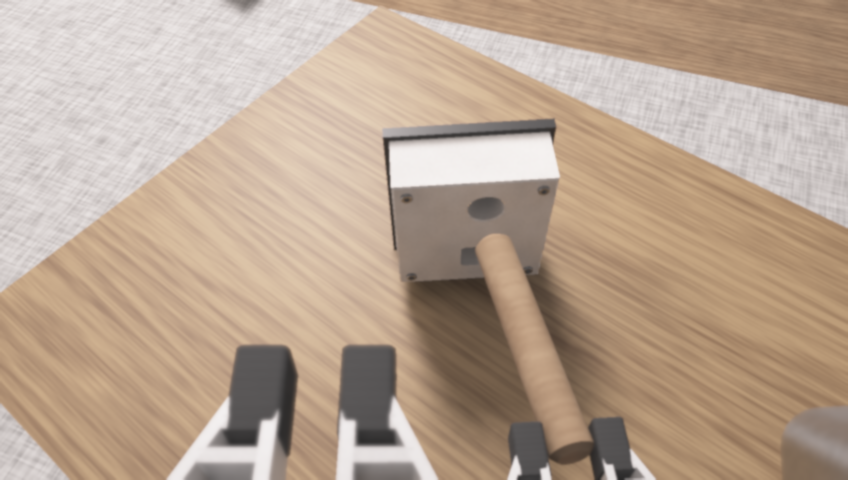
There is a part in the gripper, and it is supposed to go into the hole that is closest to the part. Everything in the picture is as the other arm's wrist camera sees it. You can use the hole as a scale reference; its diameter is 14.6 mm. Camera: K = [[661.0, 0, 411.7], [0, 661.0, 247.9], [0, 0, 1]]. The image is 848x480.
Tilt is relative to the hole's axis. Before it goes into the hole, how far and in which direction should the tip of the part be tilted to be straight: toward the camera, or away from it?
2° toward the camera

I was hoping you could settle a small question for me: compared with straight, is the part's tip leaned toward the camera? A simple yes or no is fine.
No

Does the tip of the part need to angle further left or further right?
Further right

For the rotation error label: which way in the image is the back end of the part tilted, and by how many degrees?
Right, 10°

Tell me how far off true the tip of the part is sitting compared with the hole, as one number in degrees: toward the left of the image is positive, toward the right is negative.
10°

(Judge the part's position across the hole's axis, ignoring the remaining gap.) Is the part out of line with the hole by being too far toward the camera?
Yes

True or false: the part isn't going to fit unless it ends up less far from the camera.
False
